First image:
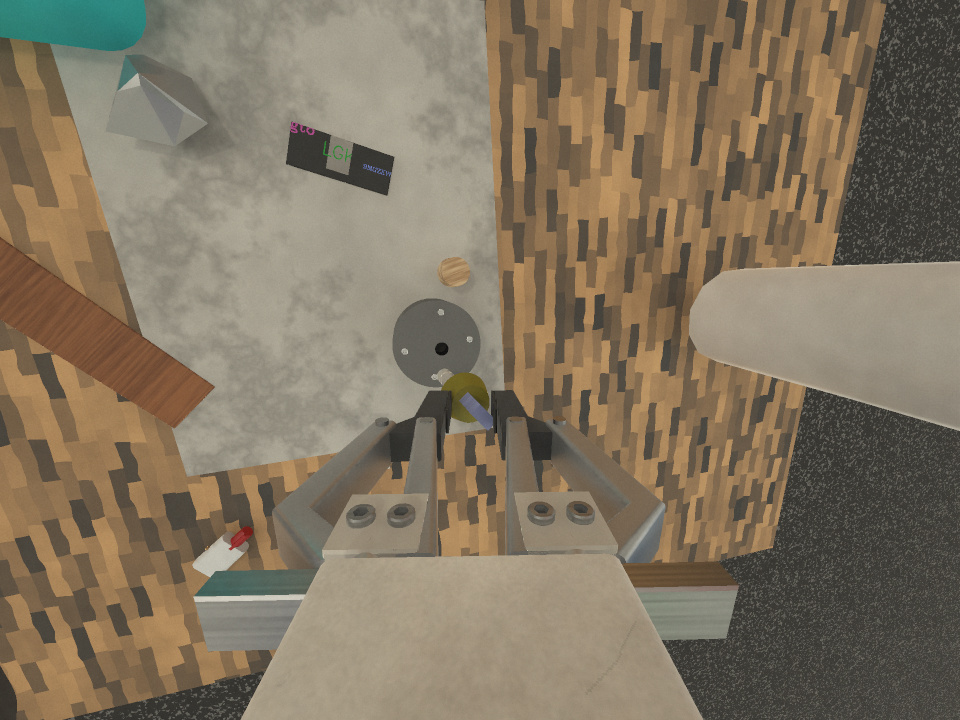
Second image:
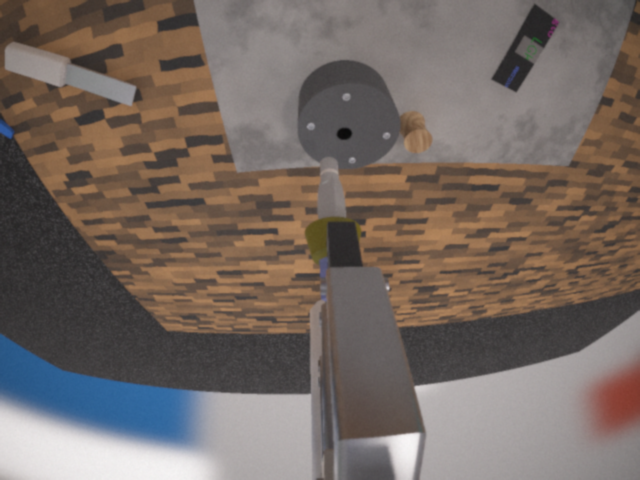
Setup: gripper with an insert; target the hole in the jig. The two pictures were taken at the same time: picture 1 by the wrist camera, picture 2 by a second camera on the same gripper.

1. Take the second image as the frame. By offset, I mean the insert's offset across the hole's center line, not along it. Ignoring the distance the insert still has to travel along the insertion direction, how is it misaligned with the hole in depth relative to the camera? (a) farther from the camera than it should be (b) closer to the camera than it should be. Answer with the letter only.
b
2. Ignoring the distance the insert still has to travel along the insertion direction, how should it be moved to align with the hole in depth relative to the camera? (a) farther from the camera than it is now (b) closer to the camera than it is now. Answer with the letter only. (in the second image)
a
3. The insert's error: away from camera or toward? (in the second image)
Toward the camera.
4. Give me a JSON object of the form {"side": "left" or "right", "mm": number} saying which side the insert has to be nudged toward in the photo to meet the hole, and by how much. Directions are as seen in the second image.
{"side": "right", "mm": 10}
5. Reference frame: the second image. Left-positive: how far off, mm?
10 mm
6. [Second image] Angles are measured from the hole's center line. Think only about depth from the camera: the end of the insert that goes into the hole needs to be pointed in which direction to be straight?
Away from the camera
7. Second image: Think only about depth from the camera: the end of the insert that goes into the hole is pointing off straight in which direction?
Toward the camera
